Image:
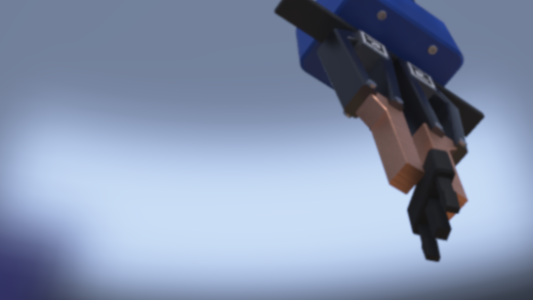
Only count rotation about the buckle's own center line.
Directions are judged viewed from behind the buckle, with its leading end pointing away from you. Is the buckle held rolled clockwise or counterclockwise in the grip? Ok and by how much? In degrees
22 degrees clockwise
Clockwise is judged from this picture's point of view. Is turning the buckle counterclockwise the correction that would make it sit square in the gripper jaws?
no
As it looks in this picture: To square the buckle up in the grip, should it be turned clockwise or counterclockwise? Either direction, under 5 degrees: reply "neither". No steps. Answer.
clockwise
